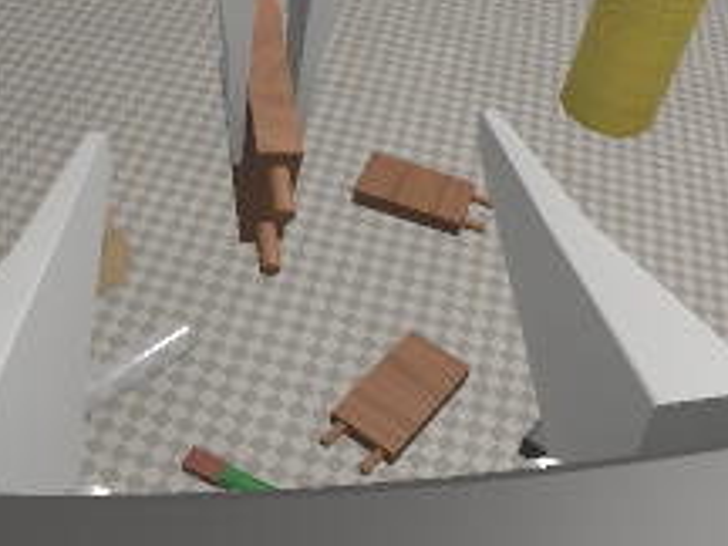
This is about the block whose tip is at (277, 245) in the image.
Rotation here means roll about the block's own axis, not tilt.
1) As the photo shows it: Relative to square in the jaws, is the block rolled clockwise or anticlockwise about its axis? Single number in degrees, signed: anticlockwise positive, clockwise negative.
-3
